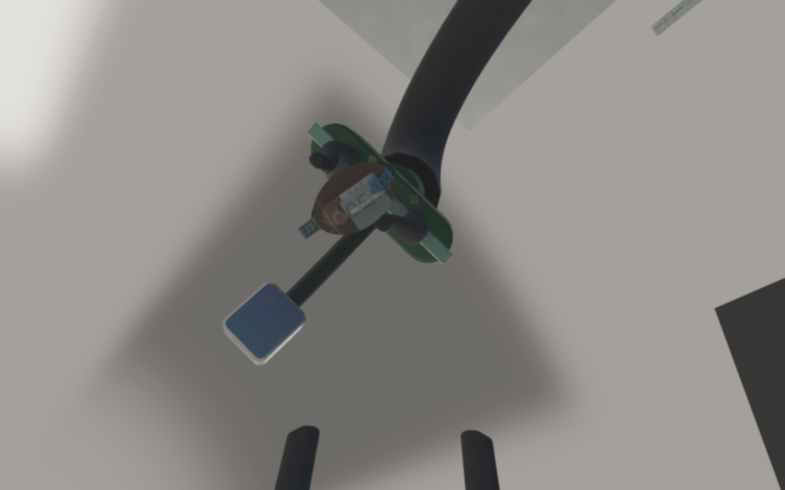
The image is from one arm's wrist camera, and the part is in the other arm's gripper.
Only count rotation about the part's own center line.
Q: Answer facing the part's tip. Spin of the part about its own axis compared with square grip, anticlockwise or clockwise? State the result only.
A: Clockwise
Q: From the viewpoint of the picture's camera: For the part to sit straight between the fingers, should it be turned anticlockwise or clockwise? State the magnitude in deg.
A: 11° anticlockwise
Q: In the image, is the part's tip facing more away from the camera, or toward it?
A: Toward
